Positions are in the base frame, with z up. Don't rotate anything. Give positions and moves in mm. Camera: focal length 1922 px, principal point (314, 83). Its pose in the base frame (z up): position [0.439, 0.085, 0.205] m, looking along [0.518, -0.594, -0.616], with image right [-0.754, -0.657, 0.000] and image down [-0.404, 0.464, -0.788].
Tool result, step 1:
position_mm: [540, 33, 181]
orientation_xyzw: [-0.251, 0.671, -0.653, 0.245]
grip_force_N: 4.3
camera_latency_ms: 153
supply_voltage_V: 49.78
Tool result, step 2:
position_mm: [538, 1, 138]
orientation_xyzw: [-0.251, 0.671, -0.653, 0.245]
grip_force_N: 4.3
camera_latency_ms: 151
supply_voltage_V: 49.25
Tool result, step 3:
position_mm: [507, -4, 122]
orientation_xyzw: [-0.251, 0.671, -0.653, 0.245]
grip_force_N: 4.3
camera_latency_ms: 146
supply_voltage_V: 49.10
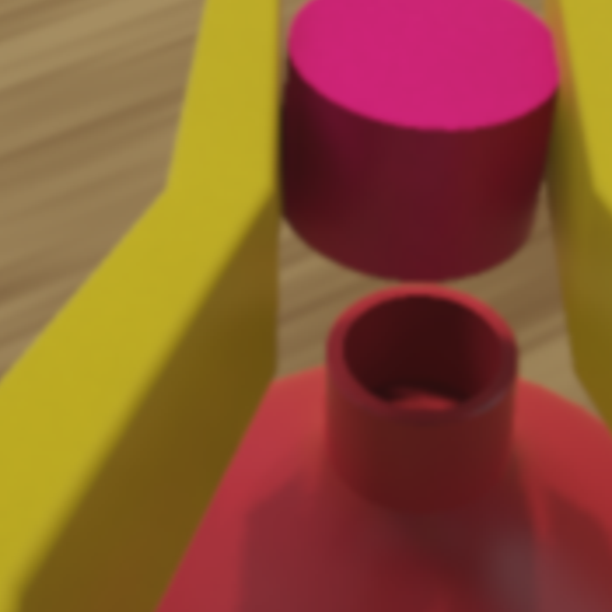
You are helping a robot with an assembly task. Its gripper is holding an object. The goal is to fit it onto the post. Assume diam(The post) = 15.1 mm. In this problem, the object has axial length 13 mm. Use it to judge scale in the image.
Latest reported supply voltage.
49.10 V
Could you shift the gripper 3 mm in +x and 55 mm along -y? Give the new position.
[510, -59, 122]
